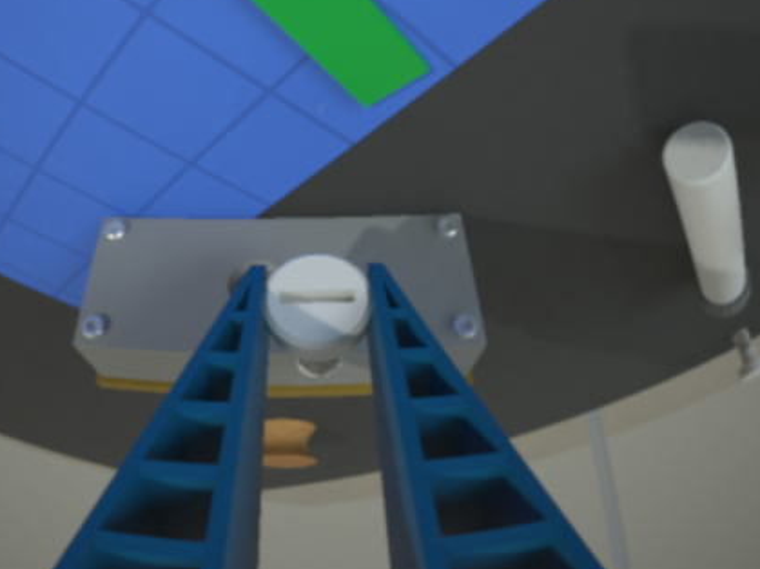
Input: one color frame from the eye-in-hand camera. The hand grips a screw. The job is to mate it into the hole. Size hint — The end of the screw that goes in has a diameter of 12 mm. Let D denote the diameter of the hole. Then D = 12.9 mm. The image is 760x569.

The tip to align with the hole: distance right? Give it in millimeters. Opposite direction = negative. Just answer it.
-14

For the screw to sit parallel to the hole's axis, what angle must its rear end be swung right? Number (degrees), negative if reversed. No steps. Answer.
0

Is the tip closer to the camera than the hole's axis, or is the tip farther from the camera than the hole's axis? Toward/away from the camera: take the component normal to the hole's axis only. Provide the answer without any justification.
closer

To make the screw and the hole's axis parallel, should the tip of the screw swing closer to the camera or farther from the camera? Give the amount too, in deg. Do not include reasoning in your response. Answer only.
0 degrees

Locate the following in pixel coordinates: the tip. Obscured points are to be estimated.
(318, 357)

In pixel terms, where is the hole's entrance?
(256, 285)

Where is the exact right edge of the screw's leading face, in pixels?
(340, 354)

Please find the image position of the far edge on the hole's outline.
(255, 265)

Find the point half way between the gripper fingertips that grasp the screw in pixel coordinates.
(317, 293)

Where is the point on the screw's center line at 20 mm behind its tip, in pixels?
(317, 324)

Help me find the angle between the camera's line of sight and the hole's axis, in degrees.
30

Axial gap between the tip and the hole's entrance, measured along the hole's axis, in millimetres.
1 mm

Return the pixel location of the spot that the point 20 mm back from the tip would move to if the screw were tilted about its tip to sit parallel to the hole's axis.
(317, 324)

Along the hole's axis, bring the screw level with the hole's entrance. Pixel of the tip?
(318, 358)

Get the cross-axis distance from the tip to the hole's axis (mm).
28

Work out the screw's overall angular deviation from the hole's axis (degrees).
0
